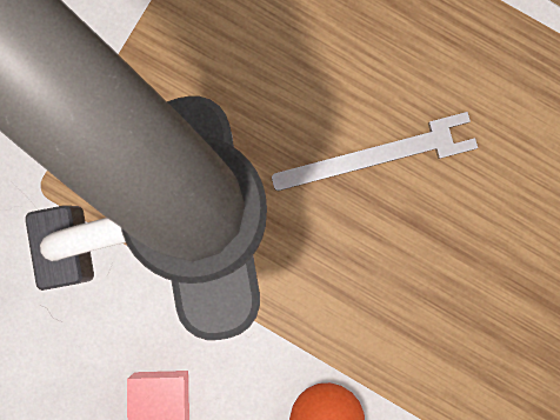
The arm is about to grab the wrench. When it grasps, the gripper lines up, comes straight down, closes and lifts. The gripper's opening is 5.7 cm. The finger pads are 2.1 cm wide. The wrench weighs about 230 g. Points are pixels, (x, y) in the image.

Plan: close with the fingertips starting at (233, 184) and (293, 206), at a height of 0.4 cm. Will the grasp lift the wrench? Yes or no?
No
